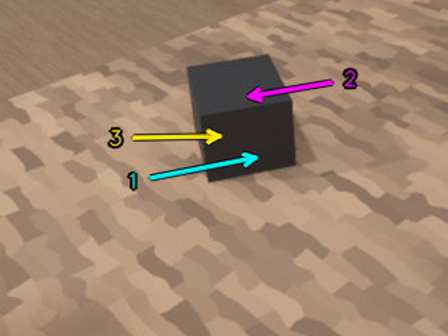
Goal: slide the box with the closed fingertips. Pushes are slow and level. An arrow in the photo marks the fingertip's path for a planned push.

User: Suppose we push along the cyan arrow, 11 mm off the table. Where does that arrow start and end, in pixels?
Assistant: From (151, 177) to (255, 157)

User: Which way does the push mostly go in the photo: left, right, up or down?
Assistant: right

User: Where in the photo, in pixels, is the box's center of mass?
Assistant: (239, 115)

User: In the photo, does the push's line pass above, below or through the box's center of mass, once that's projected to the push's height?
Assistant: Below it

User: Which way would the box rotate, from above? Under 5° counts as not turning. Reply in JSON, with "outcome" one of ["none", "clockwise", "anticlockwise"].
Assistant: {"outcome": "anticlockwise"}
